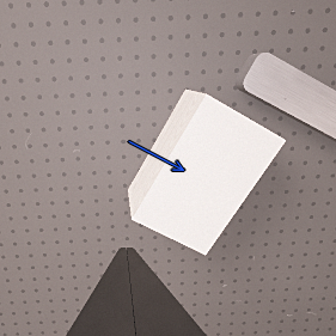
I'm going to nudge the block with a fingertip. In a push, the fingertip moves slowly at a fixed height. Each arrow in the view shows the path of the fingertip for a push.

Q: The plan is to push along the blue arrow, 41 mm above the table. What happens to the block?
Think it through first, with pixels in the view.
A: The push goes from [129, 141] to [183, 170].
In the view, it goes mostly right.
The center of mass is at [195, 168]. Projected to the push's height, it's at [202, 177].
The push's line passes through the center of mass.
Pushing right, through the center of mass, slides it with almost no turn.
Answer: It slides along with almost no turn.
